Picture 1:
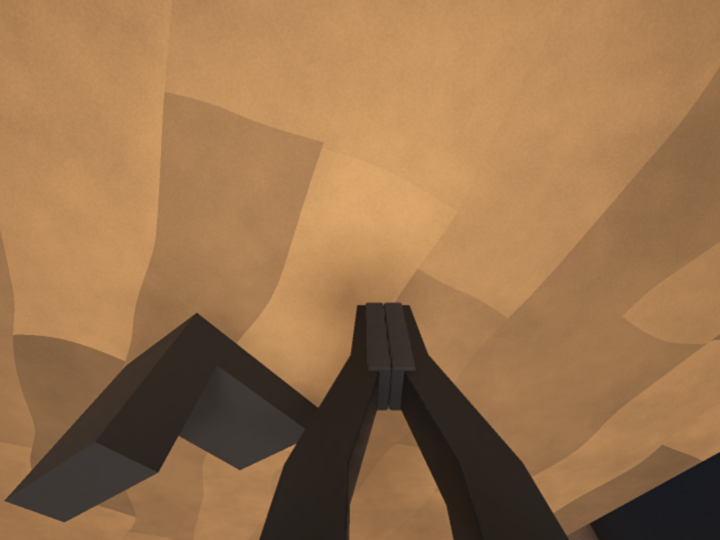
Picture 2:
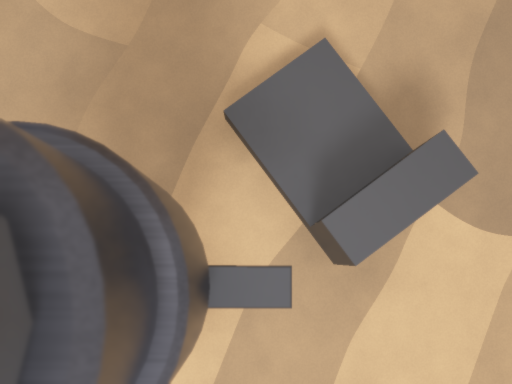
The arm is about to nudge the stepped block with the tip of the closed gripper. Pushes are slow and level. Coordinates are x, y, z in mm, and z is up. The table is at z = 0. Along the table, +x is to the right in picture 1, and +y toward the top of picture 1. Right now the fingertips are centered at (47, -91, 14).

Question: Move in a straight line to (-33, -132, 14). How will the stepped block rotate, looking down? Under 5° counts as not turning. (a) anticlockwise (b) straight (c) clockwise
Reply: b

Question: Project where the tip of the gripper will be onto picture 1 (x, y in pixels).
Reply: (215, 387)

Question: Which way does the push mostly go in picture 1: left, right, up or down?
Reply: left

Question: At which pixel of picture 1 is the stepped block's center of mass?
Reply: (189, 408)
